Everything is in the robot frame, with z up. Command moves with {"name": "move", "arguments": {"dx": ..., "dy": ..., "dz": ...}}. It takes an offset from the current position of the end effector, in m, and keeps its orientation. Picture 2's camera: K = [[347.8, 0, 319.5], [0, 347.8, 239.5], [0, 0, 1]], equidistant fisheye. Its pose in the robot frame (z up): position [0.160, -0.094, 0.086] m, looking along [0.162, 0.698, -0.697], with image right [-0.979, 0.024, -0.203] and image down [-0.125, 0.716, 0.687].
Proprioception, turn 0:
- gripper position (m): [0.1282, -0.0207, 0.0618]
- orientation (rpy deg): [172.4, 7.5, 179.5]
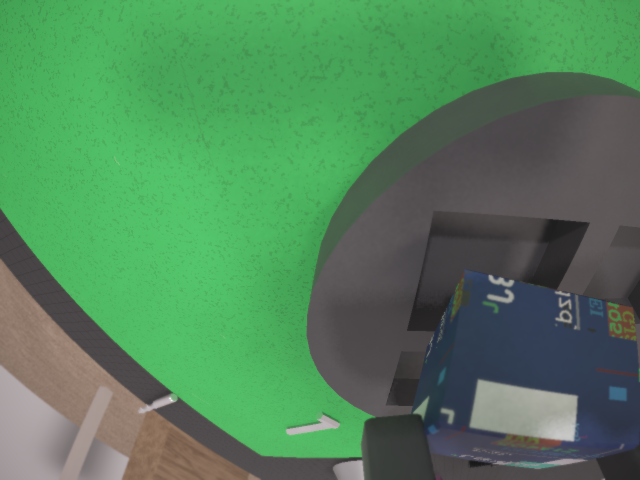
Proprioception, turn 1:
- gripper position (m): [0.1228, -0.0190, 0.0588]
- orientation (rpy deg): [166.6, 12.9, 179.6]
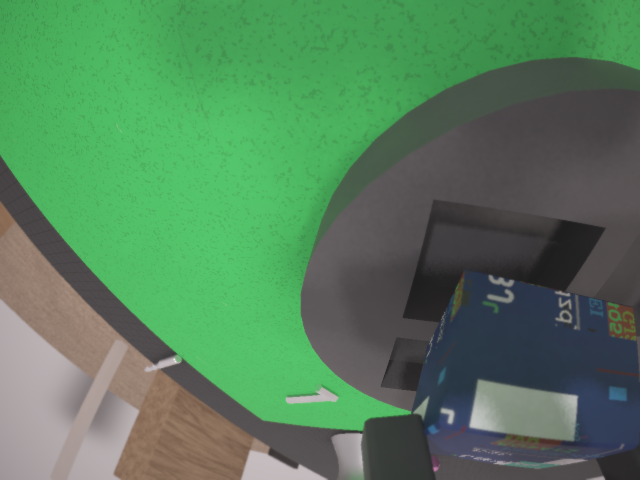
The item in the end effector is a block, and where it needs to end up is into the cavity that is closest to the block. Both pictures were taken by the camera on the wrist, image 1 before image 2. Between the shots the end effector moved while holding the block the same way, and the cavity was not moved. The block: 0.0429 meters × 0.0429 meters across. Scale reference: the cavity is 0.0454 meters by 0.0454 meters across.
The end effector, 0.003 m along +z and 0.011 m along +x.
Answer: {"name": "move", "arguments": {"dx": 0.0110, "dy": 0.0000, "dz": 0.0030}}
